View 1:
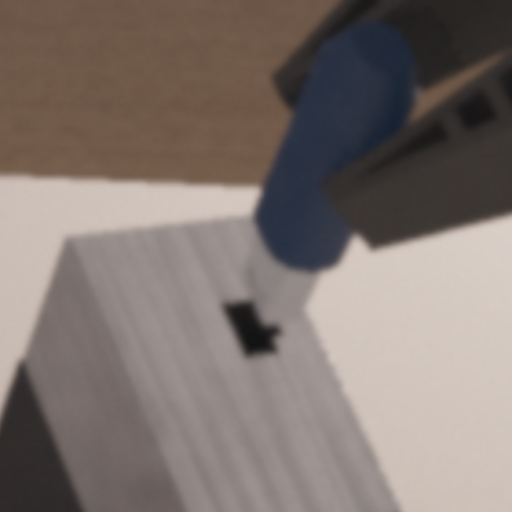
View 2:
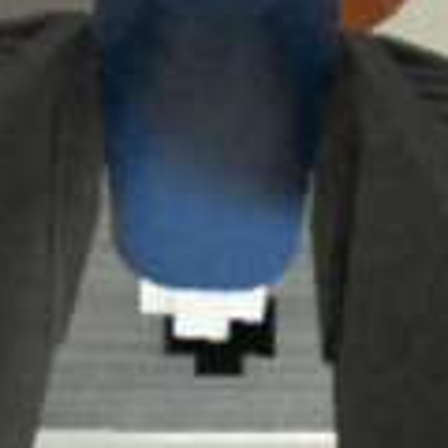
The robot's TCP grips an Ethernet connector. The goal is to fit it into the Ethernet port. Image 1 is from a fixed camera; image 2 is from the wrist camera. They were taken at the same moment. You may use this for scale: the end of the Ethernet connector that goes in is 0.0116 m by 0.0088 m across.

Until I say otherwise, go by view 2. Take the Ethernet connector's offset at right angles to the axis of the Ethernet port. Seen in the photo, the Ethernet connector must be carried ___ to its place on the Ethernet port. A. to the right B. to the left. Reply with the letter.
A

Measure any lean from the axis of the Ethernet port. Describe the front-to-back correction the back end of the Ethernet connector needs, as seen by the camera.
Leaning away from the camera

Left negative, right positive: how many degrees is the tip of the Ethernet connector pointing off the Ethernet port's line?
-2°

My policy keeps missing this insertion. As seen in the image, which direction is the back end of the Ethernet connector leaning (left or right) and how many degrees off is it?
Right, 2 degrees
